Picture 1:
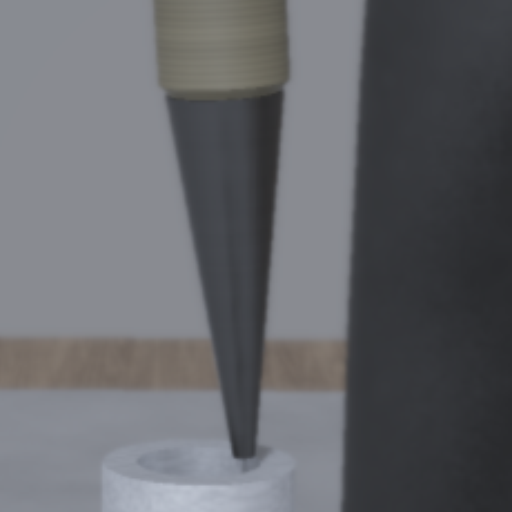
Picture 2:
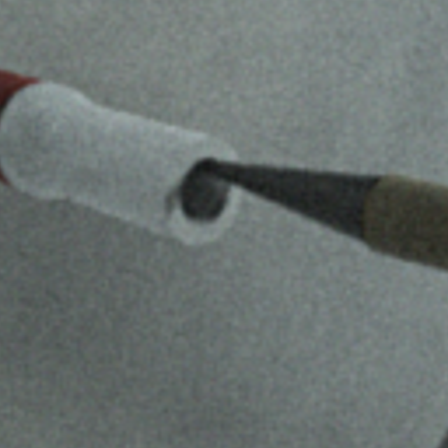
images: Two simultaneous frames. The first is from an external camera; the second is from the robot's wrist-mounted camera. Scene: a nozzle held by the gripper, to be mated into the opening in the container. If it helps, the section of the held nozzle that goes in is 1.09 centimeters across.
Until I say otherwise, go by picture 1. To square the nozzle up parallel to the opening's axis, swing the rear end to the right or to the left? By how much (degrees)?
Right, 3.9°
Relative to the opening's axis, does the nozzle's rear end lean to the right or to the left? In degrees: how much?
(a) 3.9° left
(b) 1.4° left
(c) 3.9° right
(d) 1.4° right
a
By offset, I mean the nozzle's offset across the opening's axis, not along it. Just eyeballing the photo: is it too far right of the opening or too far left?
It's too far right.
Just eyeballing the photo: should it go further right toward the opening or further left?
It should go further left.
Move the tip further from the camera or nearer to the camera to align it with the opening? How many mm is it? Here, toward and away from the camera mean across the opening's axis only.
Further, 2.8 mm
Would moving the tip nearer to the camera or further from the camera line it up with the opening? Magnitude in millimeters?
Further, 2.8 mm
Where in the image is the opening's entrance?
(199, 461)
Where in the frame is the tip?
(244, 456)
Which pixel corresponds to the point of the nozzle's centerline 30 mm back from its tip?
(227, 136)
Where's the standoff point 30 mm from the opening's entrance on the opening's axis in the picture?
(203, 143)
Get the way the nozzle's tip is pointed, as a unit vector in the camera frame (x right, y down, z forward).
[0.05, 0.98, 0.19]
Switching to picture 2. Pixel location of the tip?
(206, 165)
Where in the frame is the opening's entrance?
(205, 191)
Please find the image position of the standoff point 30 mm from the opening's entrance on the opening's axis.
(346, 233)
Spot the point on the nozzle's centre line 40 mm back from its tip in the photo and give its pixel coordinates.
(416, 220)
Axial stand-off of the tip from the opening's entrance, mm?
1.3 mm
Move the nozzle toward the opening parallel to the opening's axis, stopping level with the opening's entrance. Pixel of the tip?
(201, 163)
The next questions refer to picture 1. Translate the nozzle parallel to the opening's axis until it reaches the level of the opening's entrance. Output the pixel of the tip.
(244, 469)
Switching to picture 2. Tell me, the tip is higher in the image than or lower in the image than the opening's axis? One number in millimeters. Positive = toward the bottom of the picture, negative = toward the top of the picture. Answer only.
-4.2
